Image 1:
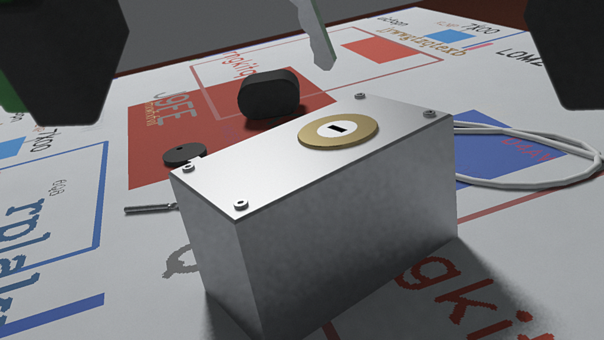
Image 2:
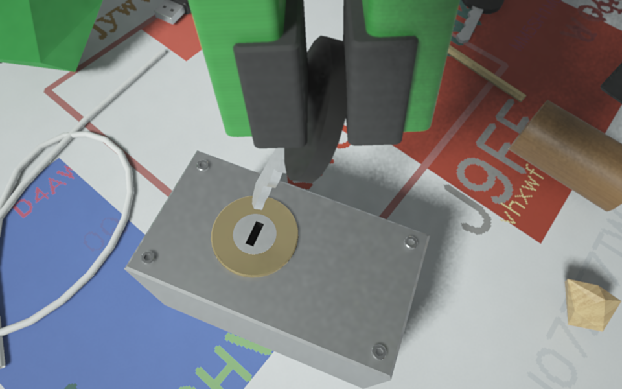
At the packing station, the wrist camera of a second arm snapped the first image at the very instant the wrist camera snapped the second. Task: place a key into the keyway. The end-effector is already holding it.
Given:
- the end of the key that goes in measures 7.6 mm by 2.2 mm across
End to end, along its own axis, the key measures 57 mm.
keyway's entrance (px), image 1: [337, 128]
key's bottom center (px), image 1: [328, 68]
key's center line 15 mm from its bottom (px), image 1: [311, 26]
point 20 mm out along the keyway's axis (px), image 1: [328, 71]
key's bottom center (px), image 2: [256, 200]
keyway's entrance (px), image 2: [254, 233]
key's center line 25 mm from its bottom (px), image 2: [282, 158]
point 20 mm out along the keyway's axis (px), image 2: [250, 206]
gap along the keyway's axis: 21 mm
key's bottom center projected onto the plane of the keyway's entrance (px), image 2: [260, 230]
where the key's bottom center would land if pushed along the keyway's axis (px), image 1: [337, 131]
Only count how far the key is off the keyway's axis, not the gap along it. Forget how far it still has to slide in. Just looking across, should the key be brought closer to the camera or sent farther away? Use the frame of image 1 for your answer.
farther away
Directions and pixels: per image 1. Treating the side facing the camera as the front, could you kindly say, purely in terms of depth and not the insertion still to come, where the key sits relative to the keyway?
In front of it
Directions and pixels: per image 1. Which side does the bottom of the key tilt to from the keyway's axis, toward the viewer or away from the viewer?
away
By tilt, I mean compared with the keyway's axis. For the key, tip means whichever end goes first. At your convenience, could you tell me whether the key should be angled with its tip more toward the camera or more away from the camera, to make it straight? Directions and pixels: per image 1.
Toward
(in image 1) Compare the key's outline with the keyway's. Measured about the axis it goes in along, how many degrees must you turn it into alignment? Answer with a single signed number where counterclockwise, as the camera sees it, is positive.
-21.2 degrees
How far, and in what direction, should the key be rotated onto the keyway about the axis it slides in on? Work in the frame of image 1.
21.2 degrees clockwise
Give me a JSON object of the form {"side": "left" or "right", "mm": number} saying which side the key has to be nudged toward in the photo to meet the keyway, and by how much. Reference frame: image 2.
{"side": "left", "mm": 2}
